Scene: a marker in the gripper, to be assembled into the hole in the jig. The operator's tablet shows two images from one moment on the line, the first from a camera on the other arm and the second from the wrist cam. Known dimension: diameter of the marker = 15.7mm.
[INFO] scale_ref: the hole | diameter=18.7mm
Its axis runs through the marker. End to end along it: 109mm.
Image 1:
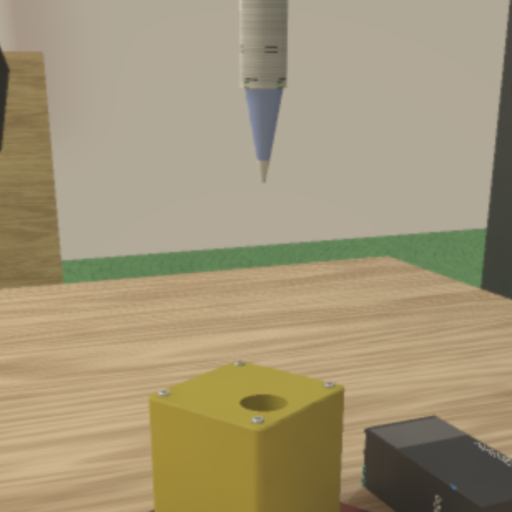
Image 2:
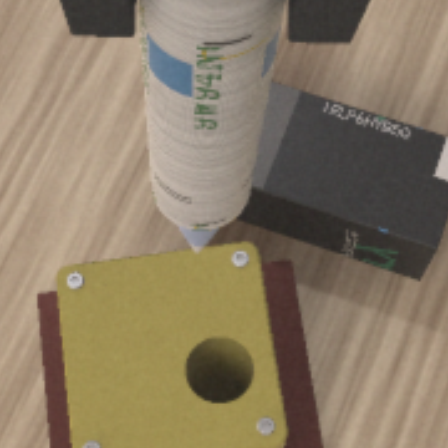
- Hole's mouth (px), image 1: (263, 402)
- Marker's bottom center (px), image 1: (263, 182)
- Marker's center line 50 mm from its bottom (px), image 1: (263, 26)
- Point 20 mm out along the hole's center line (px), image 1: (264, 353)
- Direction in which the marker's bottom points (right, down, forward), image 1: [0.00, 0.90, 0.44]
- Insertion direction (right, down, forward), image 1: [0.00, 0.93, 0.38]
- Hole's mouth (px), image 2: (219, 369)
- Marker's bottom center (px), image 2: (197, 248)
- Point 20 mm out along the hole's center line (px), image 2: (218, 349)
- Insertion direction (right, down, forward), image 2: [0.03, 0.29, 0.96]
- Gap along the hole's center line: 81.7 mm
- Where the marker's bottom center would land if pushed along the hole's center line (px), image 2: (207, 360)
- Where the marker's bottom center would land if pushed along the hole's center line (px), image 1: (262, 398)
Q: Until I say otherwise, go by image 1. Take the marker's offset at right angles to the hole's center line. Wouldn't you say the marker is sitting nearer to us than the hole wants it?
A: No
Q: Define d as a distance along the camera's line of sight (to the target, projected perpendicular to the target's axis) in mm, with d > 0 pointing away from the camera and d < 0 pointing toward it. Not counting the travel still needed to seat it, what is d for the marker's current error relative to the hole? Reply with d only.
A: 4.1
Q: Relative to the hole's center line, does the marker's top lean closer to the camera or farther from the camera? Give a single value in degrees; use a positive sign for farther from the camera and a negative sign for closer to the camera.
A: -4.2
